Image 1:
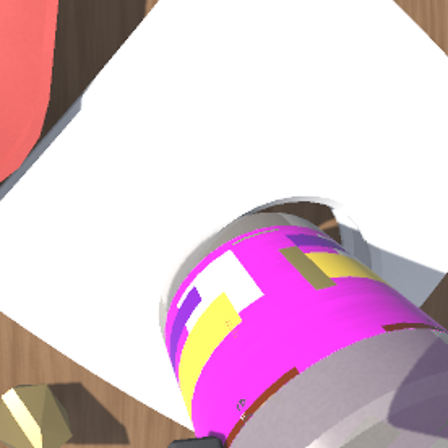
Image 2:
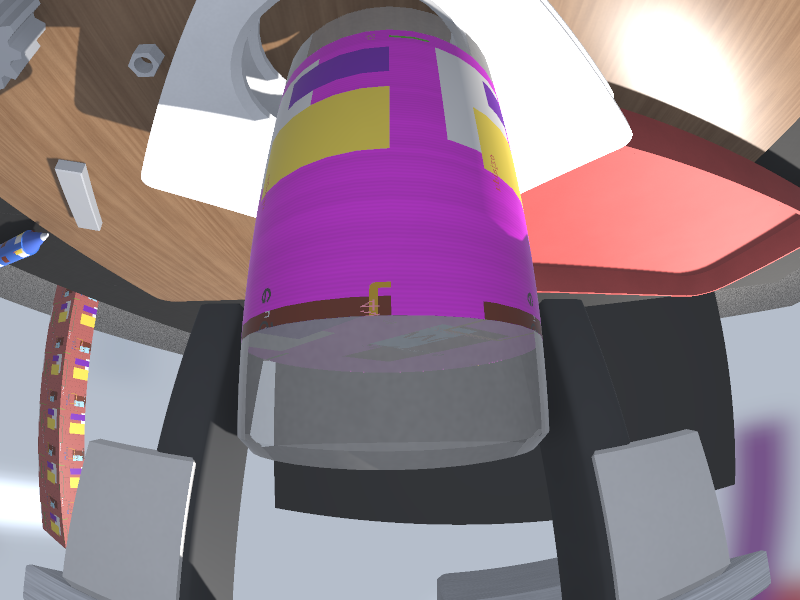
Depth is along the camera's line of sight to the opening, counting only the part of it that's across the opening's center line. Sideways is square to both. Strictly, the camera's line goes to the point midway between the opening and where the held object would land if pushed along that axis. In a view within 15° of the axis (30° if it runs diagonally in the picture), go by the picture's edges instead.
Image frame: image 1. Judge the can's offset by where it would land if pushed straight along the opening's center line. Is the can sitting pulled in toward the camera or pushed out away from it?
Pulled in toward the camera, 6.7 mm.

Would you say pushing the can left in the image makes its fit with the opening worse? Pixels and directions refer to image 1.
Yes

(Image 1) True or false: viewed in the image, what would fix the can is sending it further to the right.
True
